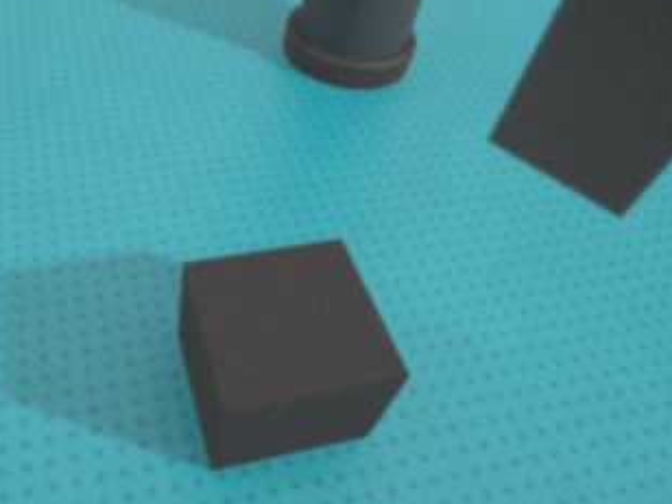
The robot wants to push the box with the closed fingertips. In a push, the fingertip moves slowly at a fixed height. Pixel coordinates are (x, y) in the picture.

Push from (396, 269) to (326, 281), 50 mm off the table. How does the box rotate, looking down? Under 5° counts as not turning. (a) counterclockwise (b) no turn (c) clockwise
a
